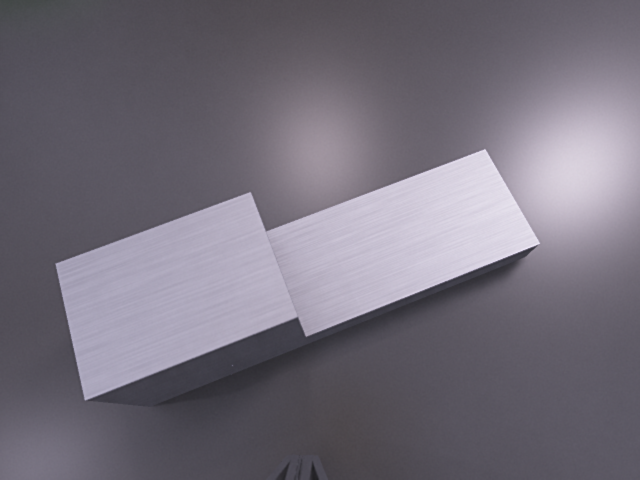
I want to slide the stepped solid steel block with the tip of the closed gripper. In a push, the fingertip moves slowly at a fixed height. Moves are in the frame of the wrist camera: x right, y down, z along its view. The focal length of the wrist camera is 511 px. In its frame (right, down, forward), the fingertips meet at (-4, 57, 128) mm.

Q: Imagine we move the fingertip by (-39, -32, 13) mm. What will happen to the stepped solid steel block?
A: It slides, and turns clockwise by about 15° (seen from above).

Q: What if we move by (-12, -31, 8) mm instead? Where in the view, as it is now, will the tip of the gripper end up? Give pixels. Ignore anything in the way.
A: (258, 338)

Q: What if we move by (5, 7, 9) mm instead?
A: (321, 478)

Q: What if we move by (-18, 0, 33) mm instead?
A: (247, 422)

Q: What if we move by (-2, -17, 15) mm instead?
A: (296, 382)
